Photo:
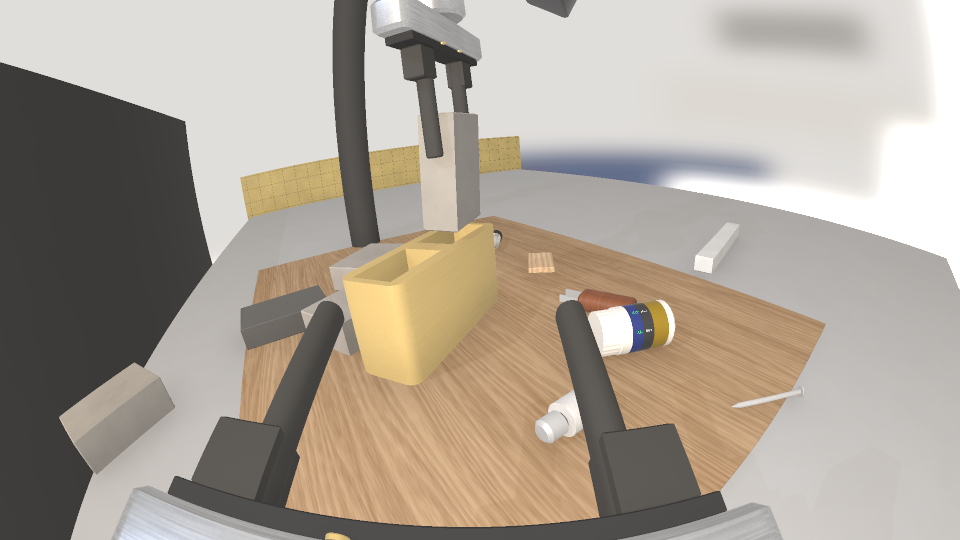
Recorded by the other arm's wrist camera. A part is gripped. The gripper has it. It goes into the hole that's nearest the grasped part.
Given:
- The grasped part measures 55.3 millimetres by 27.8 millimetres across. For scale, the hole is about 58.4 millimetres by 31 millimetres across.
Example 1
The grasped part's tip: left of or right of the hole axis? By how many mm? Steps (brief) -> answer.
Leading end at (453, 222), hole at (452, 232)
Gap along the axis ≈ 8.4 mm
Pushed straight in, it lands at (454, 232)
Its miss has a component of 2.7 px right
Scale that way ≈ 1.22 px/mm
Offset = 2.7 / 1.22 = 2.2 mm
=> 2.2 mm right
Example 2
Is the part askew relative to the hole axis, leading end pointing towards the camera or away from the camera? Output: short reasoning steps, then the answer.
If it were straight, the part would be seen about 77° from end-on
It's seen about 75° from end-on
Its tail end leans 77 - 75 = 2° towards the camera, so its leading end points away from the camera
=> Away
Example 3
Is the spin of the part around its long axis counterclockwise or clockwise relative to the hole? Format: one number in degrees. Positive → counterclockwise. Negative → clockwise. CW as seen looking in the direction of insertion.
7
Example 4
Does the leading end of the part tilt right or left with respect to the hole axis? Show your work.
Leading end at (453, 222)
50 mm back along its center line: (451, 161)
If it were straight, that would be at (447, 161)
The difference has a component of 3.7 px right
At about 1.27 px/mm, that's 3.7 / 1.27 = 2.9 mm
Its tail end leans asin(2.9 / 50) = 3° that way, so its leading end points left
=> Left
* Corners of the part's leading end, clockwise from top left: (425, 230), (451, 214), (478, 215), (457, 232)
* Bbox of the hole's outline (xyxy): [417, 223, 483, 244]
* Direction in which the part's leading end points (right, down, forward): [0.02, 0.93, 0.38]
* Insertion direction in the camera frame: [0.08, 0.93, 0.35]
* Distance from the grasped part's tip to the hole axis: 2.3 mm
